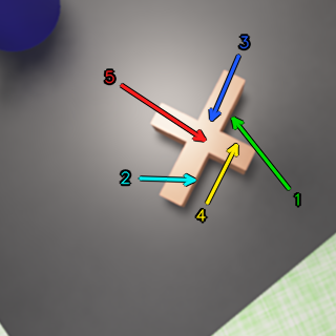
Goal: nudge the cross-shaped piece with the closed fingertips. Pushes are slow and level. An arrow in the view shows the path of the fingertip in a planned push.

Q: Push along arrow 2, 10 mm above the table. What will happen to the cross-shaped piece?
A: It slides, and turns counterclockwise by about 25° (seen from above).

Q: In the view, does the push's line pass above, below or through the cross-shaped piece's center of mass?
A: Below it

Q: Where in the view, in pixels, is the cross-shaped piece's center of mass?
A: (203, 139)

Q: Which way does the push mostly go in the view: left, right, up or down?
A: right

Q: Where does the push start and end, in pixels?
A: From (140, 178) to (193, 180)
